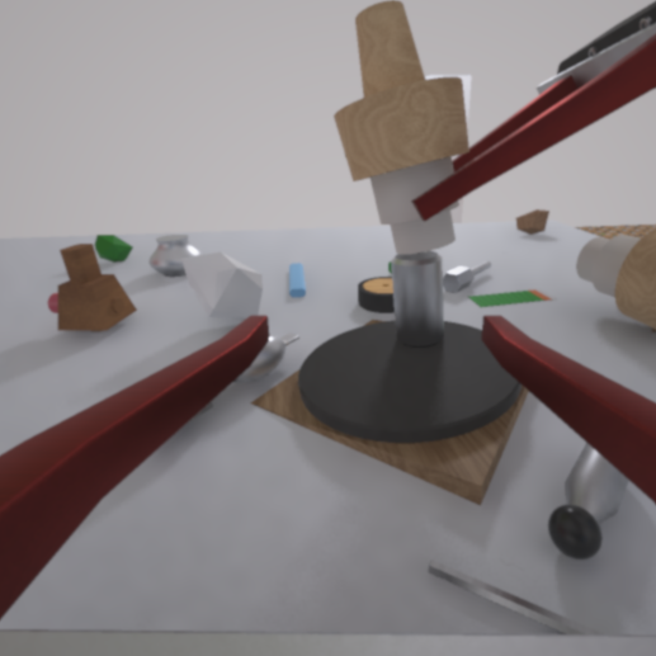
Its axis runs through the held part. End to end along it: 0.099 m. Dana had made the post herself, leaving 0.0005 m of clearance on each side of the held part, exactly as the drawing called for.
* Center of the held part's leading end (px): [425, 245]
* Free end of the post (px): [416, 255]
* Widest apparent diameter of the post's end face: 43 px
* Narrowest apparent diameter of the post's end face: 10 px
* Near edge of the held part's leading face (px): [426, 251]
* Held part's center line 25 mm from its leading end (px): [415, 194]
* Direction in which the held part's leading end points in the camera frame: [0.24, 0.93, 0.30]
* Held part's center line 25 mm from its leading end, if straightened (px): [423, 192]
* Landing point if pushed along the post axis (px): [425, 252]
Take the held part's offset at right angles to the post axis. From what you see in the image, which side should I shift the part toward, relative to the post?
The left
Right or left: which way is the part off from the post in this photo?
It's off to the right.
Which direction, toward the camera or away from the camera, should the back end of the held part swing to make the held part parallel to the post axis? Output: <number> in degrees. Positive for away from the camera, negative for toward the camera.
-1
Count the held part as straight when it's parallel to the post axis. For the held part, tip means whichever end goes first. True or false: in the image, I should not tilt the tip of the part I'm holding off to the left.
False
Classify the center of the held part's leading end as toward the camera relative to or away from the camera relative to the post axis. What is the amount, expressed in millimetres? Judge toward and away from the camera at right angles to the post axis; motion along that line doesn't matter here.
Can't tell exactly from this view: somewhere between 1 mm toward and 10 mm away. A closer look or another angle would help.
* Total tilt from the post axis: 9°
